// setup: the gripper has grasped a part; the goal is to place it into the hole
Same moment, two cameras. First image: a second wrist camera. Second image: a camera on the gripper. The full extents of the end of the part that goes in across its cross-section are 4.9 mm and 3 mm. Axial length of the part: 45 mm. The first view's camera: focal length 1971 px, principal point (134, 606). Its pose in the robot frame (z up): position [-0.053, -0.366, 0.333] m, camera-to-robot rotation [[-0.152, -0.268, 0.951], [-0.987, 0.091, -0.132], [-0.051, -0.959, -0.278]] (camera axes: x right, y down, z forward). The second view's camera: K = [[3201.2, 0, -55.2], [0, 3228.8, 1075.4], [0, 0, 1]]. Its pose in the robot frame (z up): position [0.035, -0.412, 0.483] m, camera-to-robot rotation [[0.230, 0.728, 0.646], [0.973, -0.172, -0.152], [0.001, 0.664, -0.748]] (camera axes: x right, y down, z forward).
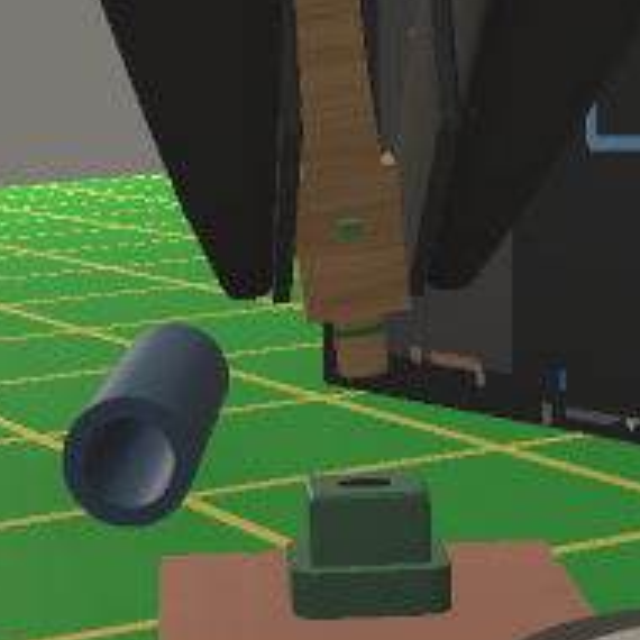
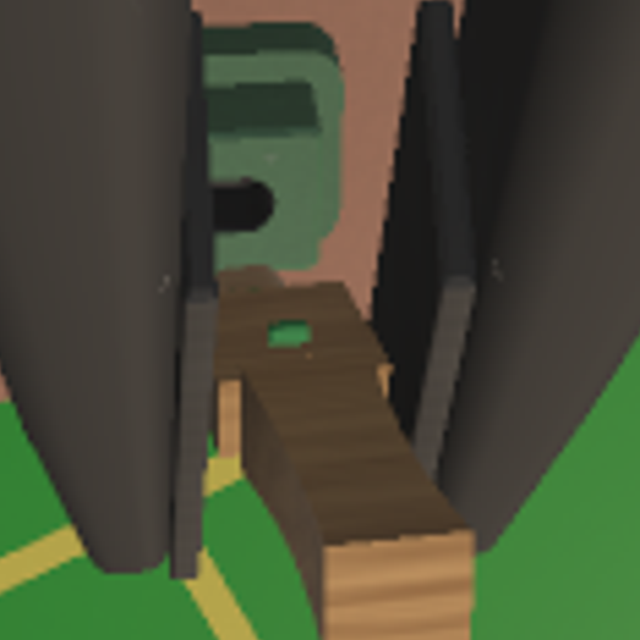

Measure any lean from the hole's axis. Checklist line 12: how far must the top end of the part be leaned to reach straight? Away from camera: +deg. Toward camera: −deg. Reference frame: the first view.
8.3°
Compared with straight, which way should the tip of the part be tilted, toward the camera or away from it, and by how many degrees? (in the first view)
Toward the camera, 8.3°
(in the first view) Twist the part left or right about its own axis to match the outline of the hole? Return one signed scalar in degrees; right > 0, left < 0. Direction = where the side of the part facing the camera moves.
-0.3
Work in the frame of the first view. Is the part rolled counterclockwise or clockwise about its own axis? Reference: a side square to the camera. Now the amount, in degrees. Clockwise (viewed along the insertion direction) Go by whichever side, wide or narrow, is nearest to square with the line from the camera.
Hard to tell from this view: somewhere between 6.0° clockwise and 26.0° counterclockwise. A closer look or another angle would help.
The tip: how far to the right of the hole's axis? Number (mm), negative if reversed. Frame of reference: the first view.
0.0
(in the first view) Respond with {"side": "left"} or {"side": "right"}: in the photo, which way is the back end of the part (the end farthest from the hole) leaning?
{"side": "left"}
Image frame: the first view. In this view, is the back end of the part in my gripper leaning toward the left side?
Yes
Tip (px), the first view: (363, 371)
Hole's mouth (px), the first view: (365, 482)
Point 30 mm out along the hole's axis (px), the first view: (360, 176)
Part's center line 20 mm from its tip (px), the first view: (340, 170)
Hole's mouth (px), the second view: (231, 206)
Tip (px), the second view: (243, 288)
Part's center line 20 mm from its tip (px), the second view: (304, 409)
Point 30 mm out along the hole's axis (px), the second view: (266, 445)
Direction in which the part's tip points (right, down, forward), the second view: [-0.10, -0.55, 0.83]
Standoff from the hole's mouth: 11.1 mm
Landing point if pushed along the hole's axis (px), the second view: (231, 206)
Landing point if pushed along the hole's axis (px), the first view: (366, 482)
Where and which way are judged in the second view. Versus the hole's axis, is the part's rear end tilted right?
Yes
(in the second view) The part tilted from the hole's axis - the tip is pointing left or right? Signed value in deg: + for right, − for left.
-7.0
